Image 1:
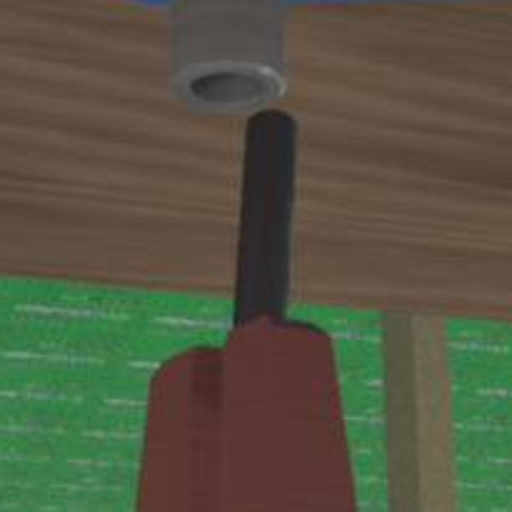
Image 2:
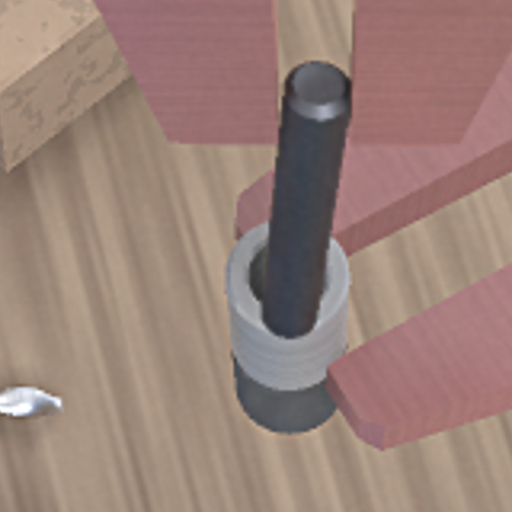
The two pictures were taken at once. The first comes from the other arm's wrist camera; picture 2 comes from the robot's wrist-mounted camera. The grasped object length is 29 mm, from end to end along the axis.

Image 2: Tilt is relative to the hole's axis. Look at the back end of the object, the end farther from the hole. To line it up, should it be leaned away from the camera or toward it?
Toward it

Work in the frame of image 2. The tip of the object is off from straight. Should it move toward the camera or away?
away

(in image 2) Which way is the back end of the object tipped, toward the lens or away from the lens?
Away from the lens

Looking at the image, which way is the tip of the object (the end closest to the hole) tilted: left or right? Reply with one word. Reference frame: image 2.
left

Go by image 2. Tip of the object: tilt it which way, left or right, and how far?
5° to the right

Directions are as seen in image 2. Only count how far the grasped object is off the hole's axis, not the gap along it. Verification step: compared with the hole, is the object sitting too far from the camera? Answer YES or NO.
NO

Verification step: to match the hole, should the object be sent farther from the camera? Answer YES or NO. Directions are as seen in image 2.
YES

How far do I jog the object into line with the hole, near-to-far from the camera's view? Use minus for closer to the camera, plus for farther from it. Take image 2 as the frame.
+5 mm
